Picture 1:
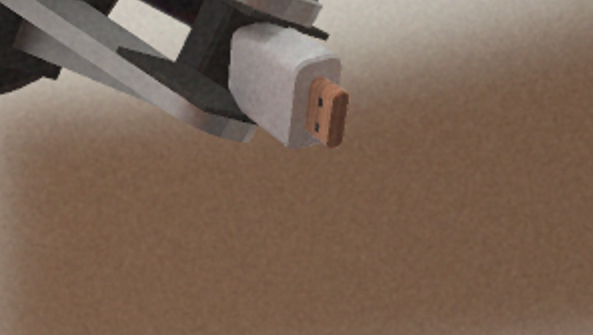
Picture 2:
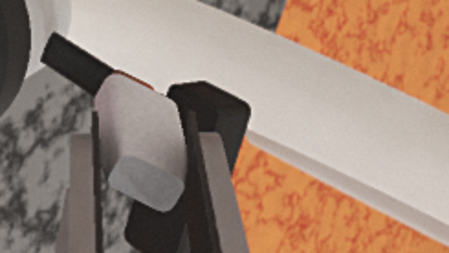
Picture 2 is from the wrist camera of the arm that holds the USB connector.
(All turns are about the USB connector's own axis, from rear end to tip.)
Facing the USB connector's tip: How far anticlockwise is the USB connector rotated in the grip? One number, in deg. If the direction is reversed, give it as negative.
28
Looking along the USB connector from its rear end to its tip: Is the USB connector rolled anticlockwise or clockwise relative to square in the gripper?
Clockwise
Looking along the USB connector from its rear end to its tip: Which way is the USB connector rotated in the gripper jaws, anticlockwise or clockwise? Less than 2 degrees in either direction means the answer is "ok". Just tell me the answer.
Clockwise
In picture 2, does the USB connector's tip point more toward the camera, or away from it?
Away
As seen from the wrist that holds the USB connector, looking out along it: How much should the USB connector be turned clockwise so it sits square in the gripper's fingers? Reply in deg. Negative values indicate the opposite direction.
-28
